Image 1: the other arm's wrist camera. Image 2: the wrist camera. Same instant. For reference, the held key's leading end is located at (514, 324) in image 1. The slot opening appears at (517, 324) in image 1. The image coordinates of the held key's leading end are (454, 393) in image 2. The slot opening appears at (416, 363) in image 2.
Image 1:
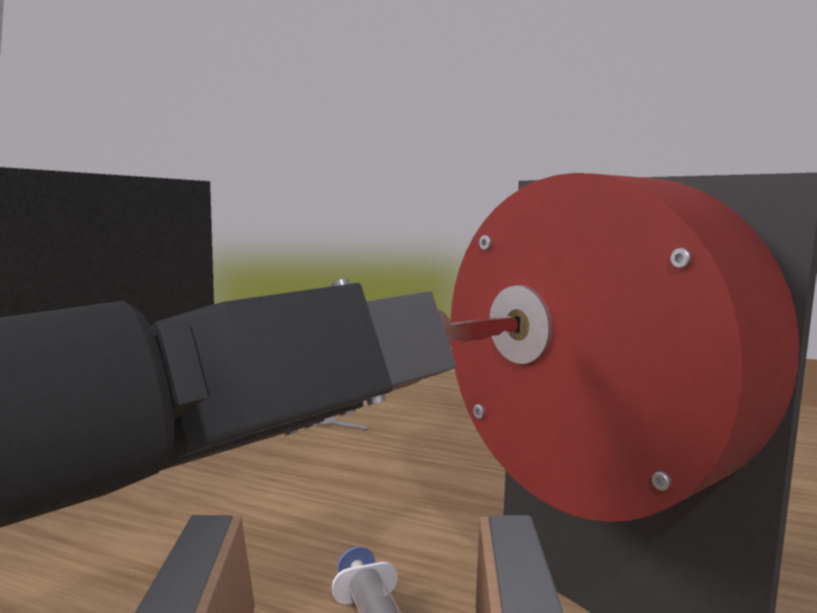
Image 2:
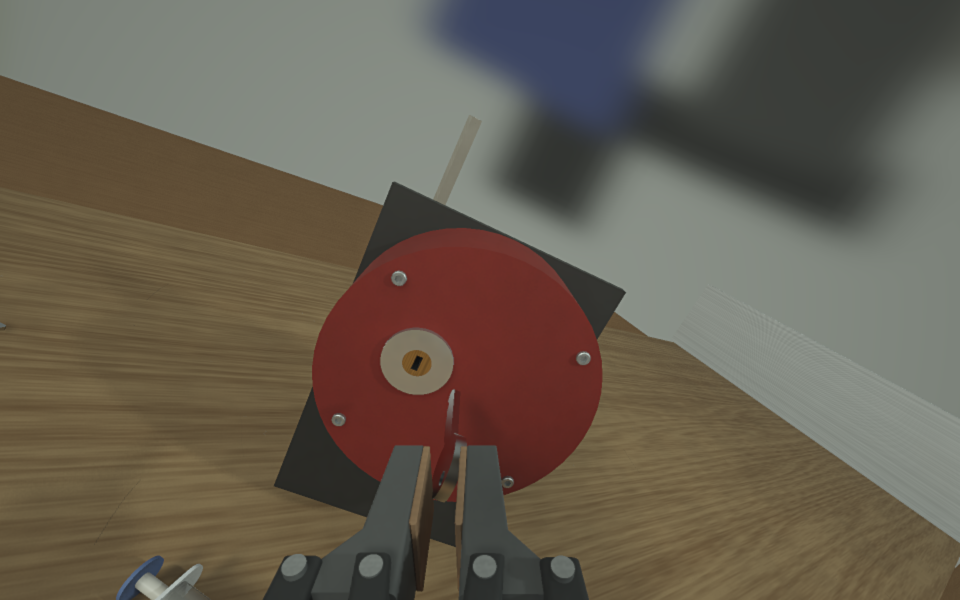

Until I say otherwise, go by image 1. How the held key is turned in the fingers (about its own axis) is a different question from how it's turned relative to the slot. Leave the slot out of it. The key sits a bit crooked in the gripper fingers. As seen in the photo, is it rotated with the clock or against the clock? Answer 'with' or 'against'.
with
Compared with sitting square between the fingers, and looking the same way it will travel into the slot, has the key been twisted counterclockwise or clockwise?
clockwise
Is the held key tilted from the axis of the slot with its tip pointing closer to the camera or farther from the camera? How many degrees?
0°
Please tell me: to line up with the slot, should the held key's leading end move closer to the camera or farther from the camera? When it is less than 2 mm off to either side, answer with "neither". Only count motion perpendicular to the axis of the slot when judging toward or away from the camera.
Farther
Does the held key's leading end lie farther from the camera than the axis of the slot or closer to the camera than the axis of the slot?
Closer
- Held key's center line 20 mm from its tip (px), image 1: (473, 330)
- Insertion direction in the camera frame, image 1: [0.79, -0.08, 0.61]
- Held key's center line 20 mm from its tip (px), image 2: (451, 424)
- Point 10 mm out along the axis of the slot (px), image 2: (413, 375)
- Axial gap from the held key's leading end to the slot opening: 19.4 mm
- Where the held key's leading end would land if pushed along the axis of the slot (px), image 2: (456, 368)
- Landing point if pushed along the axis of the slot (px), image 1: (550, 319)
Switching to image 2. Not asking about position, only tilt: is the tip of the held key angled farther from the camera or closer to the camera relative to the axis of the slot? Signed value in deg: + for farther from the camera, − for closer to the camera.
0
